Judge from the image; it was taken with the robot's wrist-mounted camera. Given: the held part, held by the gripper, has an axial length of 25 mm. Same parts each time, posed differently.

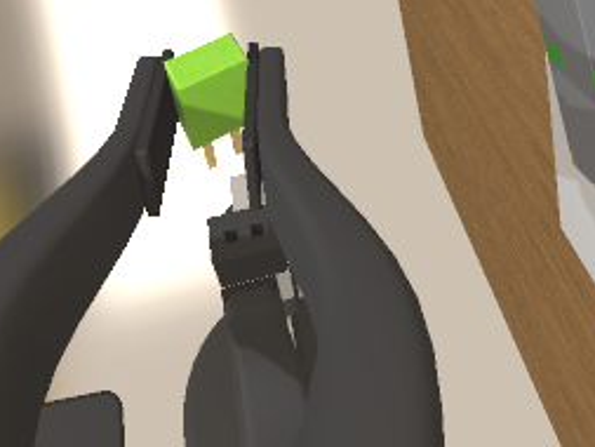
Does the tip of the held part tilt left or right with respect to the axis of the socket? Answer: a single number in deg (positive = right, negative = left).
-2.2

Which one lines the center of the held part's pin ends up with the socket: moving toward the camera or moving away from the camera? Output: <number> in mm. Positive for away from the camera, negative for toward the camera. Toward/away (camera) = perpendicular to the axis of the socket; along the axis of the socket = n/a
-2

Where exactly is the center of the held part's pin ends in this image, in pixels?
[225, 157]

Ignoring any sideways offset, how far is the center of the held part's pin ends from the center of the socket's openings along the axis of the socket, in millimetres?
23 mm

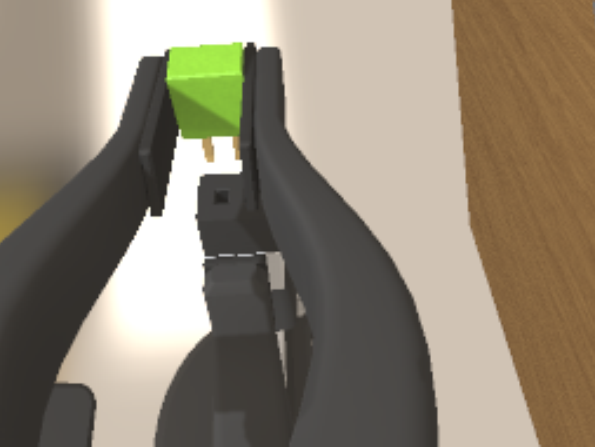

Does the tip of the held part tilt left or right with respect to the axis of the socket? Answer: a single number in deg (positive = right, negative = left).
1.2

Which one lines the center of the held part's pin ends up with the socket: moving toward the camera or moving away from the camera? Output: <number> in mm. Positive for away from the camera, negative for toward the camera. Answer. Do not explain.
-3

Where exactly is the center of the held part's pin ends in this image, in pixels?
[225, 157]

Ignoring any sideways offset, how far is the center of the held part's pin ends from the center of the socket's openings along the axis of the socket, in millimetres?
6 mm

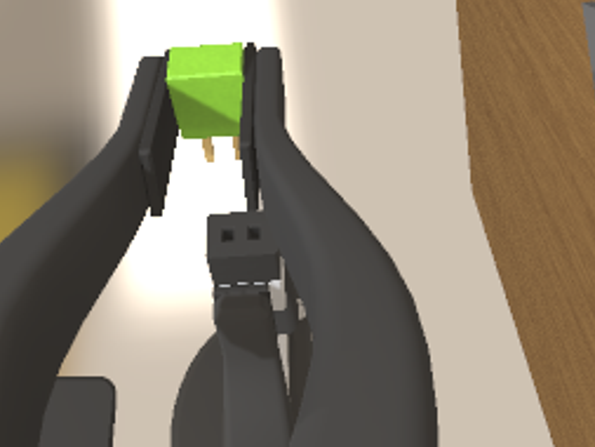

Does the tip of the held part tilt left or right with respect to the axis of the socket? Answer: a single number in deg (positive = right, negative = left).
0.0

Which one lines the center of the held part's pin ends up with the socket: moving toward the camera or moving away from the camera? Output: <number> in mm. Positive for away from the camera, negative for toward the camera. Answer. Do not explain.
0

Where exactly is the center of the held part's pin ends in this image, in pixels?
[225, 157]

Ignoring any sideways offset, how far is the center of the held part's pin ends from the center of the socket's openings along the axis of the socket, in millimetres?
25 mm

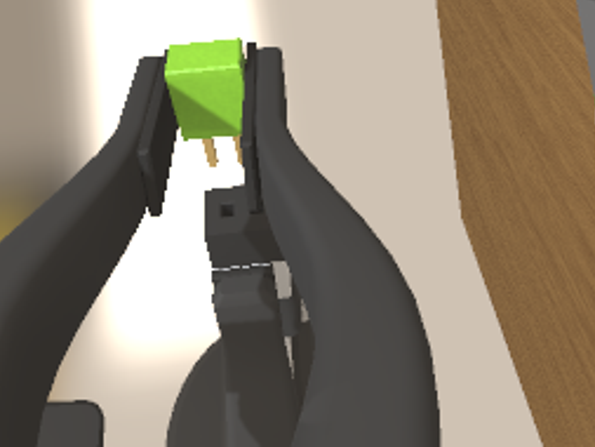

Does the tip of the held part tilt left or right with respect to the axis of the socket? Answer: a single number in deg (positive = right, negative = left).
1.4

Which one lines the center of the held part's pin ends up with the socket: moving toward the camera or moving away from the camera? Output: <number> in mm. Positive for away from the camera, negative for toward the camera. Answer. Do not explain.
-2

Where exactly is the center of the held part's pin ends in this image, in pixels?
[228, 162]

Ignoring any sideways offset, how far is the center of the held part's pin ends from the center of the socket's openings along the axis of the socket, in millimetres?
10 mm

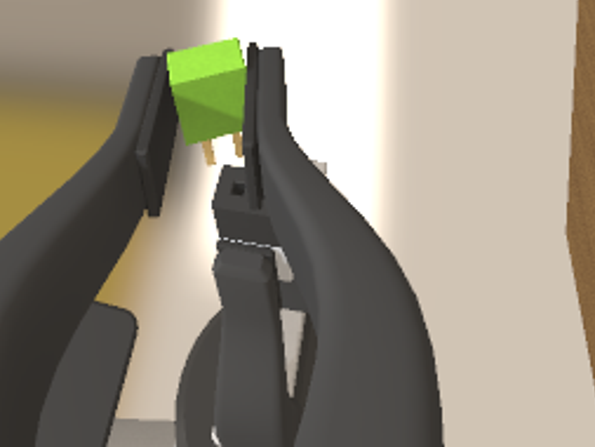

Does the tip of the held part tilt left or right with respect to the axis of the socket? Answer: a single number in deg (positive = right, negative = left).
0.0

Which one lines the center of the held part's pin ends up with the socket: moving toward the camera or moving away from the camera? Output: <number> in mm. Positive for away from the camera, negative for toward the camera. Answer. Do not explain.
1

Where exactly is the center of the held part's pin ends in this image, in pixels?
[225, 157]

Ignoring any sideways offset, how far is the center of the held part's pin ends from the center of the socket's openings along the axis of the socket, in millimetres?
13 mm
